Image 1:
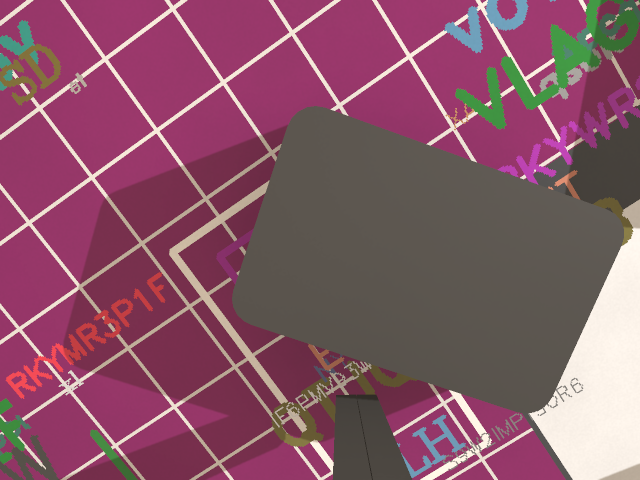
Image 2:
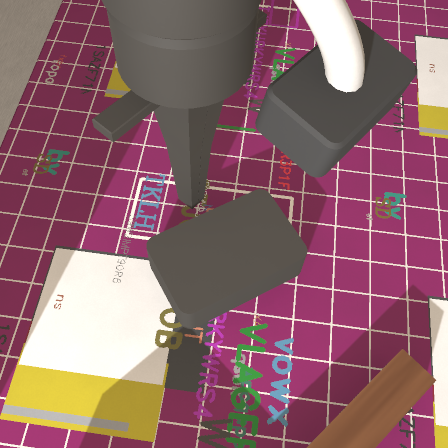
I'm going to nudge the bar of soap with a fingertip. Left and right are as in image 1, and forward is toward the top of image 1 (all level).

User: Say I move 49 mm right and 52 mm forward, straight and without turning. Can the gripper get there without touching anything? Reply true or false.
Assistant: false

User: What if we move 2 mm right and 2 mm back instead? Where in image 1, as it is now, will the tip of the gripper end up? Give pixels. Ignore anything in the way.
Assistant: (364, 419)
